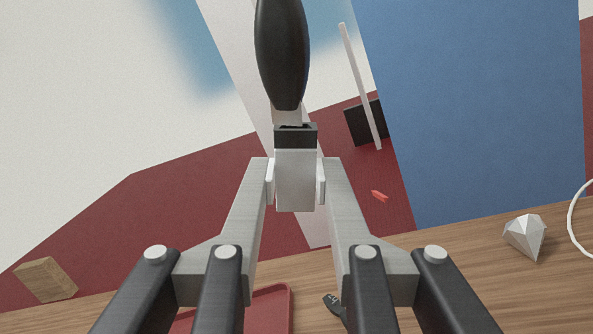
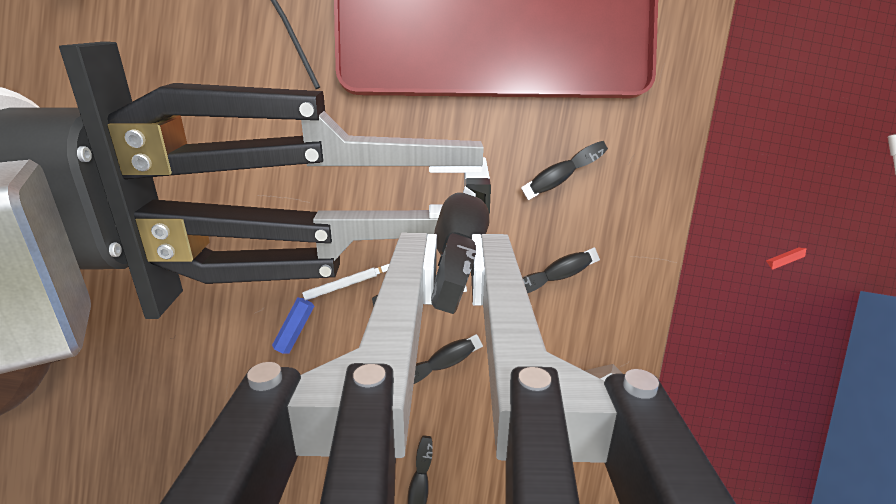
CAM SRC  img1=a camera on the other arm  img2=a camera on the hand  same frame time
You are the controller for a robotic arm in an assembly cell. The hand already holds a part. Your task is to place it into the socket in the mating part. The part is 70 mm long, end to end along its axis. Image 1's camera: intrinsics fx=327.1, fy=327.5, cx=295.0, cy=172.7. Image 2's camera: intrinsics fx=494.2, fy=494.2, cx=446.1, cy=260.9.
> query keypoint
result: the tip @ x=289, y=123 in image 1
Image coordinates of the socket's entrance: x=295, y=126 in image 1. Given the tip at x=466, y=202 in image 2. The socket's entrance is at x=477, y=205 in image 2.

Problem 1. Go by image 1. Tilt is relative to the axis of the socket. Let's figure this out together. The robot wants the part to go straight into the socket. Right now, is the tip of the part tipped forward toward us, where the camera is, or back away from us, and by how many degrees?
Back away from us, 4 degrees.
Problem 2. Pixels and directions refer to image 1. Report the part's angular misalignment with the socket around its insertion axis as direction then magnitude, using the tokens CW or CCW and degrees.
CW 16
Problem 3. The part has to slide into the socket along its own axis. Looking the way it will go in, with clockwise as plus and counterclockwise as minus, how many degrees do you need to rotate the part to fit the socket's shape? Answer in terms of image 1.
-16°
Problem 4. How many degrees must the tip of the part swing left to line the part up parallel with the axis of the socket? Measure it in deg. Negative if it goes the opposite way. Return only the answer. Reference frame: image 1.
4
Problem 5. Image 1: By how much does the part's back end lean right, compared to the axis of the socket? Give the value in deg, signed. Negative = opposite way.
-4
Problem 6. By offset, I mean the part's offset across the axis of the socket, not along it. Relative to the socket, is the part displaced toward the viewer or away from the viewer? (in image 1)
Toward the viewer
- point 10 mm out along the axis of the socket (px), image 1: x=295, y=98
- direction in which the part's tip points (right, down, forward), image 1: [0.07, 0.84, 0.54]
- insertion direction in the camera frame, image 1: [0.00, 0.87, 0.49]
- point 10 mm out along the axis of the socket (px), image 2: x=478, y=216
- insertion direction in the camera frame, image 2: [0.02, -0.45, 0.89]
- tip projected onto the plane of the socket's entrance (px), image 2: x=465, y=199
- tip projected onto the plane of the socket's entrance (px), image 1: x=289, y=130
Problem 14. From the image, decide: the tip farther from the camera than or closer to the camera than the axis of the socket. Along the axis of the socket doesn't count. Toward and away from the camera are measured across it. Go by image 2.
closer
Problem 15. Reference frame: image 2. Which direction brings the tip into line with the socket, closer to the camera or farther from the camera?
farther
